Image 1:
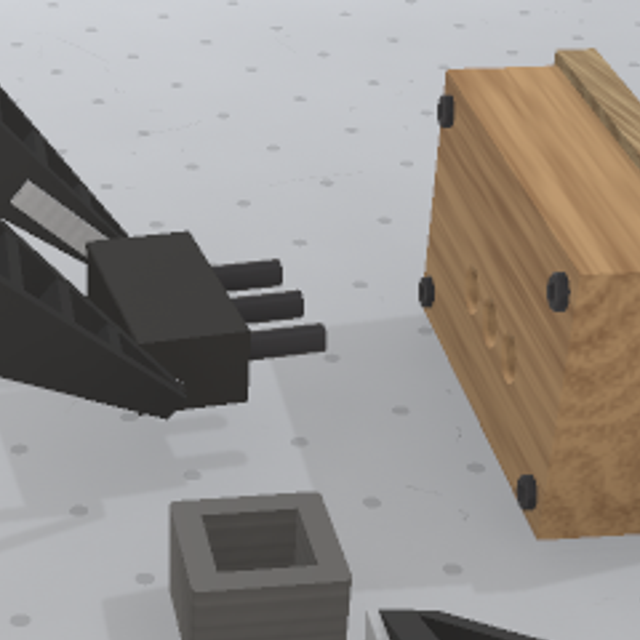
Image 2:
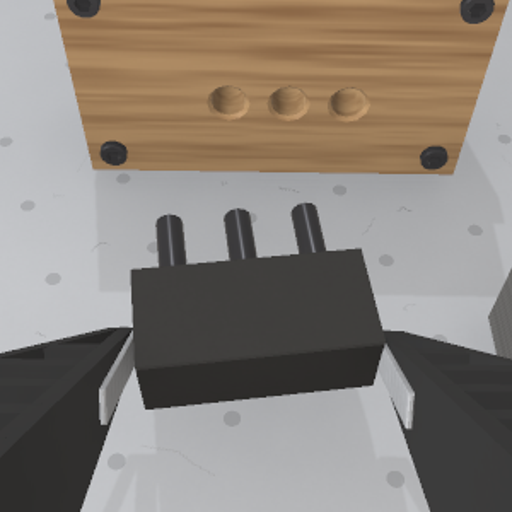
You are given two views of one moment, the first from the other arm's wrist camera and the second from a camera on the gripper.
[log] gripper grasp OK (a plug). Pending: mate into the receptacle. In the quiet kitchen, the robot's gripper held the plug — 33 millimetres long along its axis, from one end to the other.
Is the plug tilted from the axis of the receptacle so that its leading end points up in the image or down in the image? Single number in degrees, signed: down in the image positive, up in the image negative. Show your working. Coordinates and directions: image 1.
Leading end at [300, 304]
30 mm back along its center line: [128, 323]
If it were straight, that would be at [124, 312]
The difference has a component of 11.9 px down in the image
At about 6.08 px/mm, that's 11.9 / 6.08 = 2.0 mm
Its tail end leans asin(2.0 / 30) = 4° that way, so its leading end points up in the image
Final answer: -4

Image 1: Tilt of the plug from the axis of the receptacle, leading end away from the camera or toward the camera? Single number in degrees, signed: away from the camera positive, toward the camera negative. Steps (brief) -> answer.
If it were straight, the plug would be seen about 79° from end-on
It's seen about 73° from end-on
Its tail end leans 79 - 73 = 6° toward the camera, so its leading end points away from the camera
Final answer: 6

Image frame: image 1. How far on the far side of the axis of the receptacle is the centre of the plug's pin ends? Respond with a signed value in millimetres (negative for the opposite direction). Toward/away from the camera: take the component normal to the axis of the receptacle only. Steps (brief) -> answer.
Image 1: leading end at [300, 304], receptacle at [489, 323]
Image 2: leading end at [237, 217], receptacle at [288, 104]
Let g be the gap along the axis, d the offset away from image 1's camera, and s the offset downward in image 1
s ≈ -4.7 mm
In image 1 it looks 31.6 mm out along the axis: 0.96 g + 0.28 d = 31.6
In image 2 it looks -9.6 mm across the axis (right is positive): -0.91 d + 0.41 s = -9.6
Solving: g = 30.5 mm, d = 8.4 mm
Final answer: 8.4
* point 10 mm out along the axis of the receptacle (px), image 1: [431, 325]
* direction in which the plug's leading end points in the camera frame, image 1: [0.97, -0.15, 0.21]
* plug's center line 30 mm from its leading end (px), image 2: [258, 361]
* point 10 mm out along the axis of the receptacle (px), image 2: [289, 138]
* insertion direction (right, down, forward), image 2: [0.01, -0.84, 0.54]
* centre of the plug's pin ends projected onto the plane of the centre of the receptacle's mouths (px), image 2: [240, 103]
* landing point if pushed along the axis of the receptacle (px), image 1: [475, 295]

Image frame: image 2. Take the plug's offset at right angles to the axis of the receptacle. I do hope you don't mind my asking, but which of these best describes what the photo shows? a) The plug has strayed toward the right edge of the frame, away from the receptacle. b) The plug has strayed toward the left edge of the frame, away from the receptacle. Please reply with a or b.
b

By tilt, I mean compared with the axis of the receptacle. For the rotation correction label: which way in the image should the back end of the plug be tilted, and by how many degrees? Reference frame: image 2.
Left, 8°
